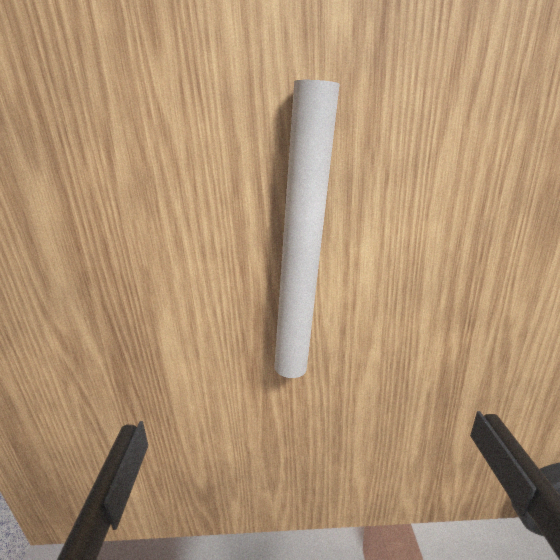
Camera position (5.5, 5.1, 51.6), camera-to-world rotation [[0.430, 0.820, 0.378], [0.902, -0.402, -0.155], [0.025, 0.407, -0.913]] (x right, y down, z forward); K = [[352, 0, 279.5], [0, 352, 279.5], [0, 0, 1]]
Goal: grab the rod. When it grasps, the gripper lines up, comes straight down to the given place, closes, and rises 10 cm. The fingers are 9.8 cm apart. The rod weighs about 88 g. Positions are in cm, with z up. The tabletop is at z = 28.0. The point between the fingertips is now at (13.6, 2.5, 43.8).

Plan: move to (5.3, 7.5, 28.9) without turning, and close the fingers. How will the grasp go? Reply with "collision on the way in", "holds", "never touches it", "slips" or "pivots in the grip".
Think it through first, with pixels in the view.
Open fingertips: (220, 100) and (390, 98)
Their height above the table: 0.9 cm
Way in: clear.
The fingers overlap it by 1.6 cm from their tips.
Width at the pads: 2.5 cm
Once gripped, the pads press on it head-on.
Weight: about 88 g
Center of mass: (301, 248), 9.0 cm horizontally from the middle of where it's gripped
The pads can hold that.
Answer: holds
